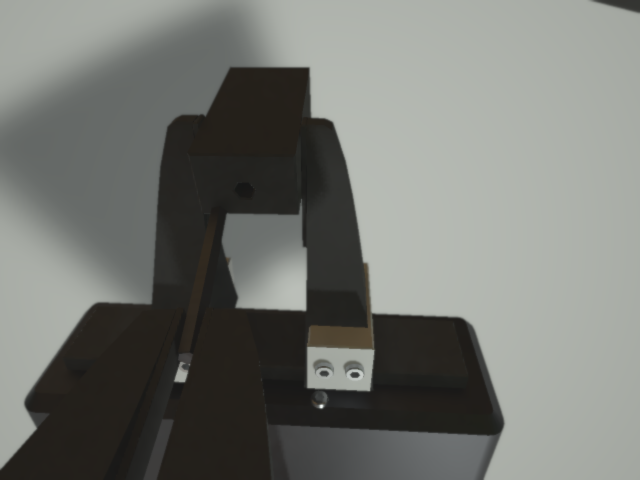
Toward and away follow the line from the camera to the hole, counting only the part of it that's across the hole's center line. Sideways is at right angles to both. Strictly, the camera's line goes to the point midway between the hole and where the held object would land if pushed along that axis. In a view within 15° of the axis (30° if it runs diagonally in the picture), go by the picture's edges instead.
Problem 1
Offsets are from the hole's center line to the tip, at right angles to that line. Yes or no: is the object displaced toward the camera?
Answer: No
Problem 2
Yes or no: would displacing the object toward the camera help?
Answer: Yes
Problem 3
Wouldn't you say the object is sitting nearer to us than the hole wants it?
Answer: No
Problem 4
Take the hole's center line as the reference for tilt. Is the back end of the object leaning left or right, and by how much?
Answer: Right, 4°
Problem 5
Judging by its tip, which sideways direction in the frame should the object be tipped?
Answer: Right
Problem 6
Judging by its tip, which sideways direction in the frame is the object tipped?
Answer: Left
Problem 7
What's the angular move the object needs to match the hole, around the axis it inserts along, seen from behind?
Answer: 11 degrees clockwise
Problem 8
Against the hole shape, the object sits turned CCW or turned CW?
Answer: CCW
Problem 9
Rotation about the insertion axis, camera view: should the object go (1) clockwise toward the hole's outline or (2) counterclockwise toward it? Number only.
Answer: 1
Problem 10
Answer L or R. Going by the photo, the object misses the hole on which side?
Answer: L
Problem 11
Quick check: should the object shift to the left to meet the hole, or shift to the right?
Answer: It should shift to the right.
